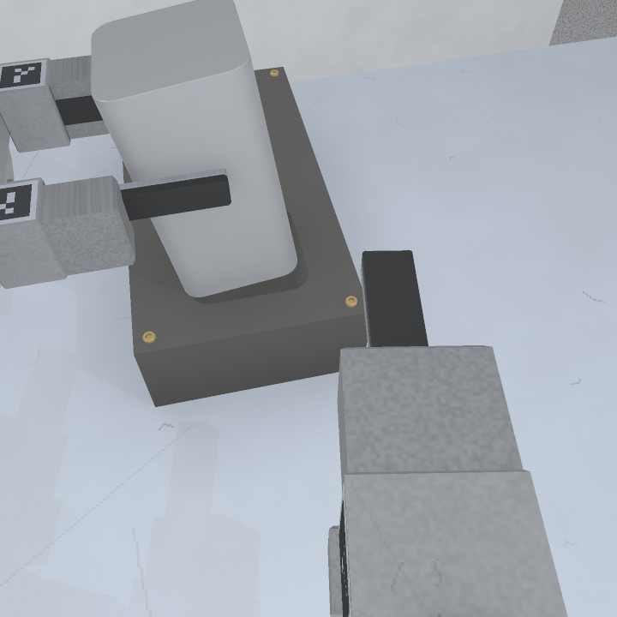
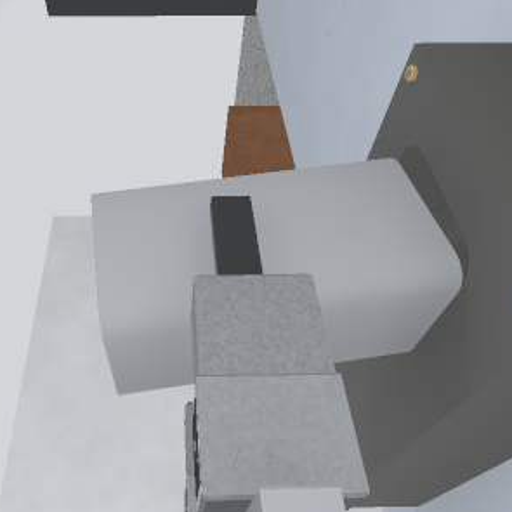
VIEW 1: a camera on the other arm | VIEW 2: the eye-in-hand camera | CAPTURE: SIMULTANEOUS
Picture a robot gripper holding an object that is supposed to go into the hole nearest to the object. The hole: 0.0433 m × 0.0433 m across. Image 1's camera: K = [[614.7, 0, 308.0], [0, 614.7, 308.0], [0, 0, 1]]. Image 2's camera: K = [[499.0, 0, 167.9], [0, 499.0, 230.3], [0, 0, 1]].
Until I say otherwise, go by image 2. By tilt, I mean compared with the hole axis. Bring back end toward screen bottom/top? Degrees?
Toward screen top, 7.0°
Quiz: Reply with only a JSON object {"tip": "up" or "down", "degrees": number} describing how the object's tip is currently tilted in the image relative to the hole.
{"tip": "up", "degrees": 7.0}
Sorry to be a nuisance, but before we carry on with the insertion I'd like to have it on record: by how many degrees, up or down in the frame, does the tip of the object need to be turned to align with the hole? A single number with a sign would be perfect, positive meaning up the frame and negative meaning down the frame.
-7.0°
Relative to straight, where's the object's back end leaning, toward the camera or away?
It's leaning toward the camera.
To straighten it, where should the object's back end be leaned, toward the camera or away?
It should be leaned away from the camera.
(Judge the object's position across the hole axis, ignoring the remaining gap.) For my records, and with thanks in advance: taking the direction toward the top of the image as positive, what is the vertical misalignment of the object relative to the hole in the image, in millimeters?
-3 mm
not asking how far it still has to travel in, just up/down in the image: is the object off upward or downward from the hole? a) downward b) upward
a
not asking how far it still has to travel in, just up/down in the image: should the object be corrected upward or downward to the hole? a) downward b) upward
b
